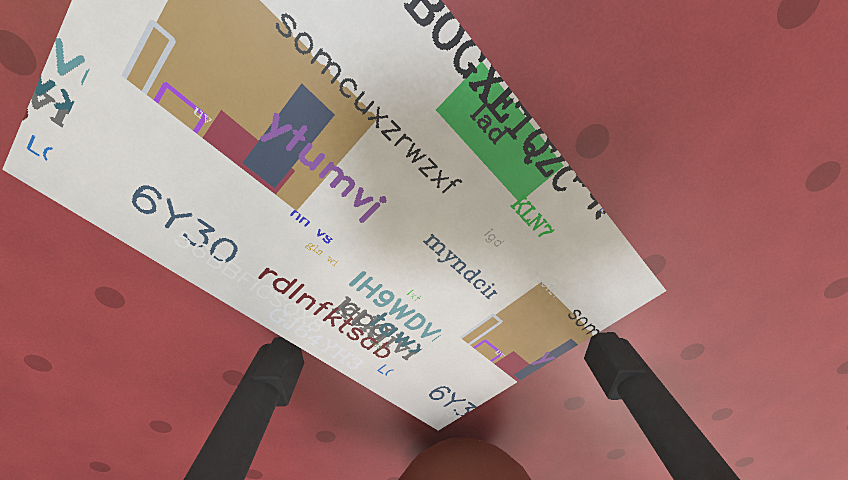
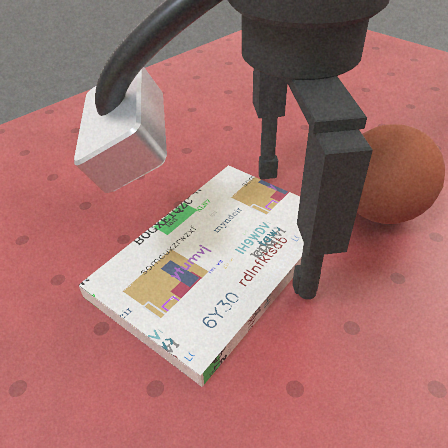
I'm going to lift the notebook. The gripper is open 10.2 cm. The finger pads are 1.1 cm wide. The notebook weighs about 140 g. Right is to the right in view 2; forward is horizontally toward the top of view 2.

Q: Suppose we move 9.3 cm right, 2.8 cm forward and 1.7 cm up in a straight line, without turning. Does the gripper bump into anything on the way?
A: No
